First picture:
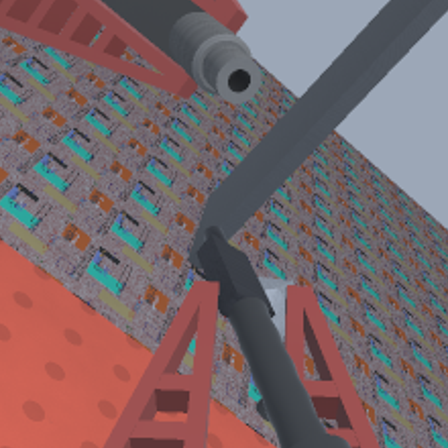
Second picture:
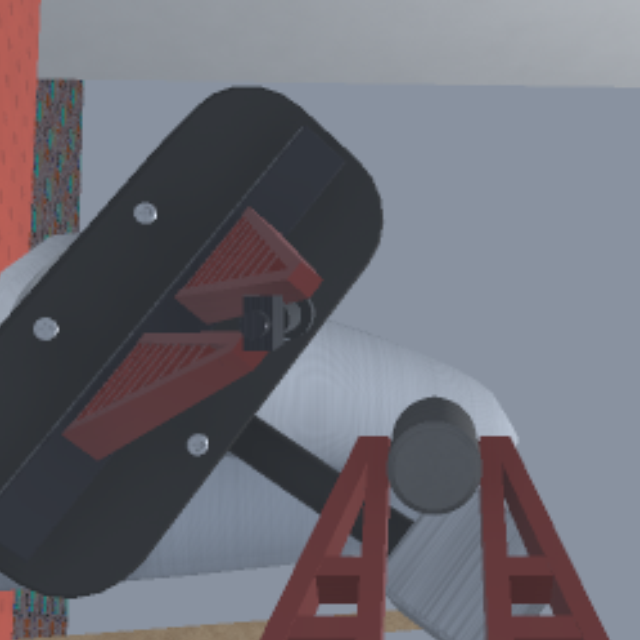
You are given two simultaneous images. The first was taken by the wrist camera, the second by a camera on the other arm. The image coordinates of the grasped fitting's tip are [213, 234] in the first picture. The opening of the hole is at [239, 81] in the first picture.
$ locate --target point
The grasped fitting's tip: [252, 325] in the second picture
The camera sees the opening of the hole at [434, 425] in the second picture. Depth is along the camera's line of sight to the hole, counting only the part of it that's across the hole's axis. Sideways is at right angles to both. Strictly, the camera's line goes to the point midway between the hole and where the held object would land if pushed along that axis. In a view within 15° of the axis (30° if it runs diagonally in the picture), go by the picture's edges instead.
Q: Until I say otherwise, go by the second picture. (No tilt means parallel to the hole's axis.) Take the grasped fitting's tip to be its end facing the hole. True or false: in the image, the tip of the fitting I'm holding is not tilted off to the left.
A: True
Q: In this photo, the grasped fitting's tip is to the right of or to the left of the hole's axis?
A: Left
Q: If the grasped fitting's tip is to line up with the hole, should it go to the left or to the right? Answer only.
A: Right
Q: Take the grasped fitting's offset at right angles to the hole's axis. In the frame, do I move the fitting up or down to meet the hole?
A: down
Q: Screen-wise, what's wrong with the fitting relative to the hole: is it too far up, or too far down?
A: It's too far up on the screen.
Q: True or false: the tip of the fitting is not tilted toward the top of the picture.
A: False
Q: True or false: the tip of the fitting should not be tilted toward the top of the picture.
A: True
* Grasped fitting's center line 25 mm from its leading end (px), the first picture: [249, 316]
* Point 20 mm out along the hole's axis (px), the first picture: [287, 126]
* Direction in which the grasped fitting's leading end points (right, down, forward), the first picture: [-0.28, -0.46, 0.84]
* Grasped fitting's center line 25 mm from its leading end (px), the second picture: [270, 319]
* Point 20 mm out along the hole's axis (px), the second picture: [434, 397]
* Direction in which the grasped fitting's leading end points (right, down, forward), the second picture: [0.06, 0.02, -1.00]
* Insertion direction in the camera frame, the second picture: [0.00, 0.10, -0.99]
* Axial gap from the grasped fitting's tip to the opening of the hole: 0.3 mm
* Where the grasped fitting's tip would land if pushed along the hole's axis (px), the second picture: [251, 325]
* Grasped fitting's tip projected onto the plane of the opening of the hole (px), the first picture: [212, 233]
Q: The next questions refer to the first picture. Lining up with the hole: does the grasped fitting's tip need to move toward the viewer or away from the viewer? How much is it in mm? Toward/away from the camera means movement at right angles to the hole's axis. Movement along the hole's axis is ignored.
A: 20.1 mm toward
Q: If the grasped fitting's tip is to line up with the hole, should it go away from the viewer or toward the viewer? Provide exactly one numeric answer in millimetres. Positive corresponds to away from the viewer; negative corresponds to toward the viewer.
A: -20.1
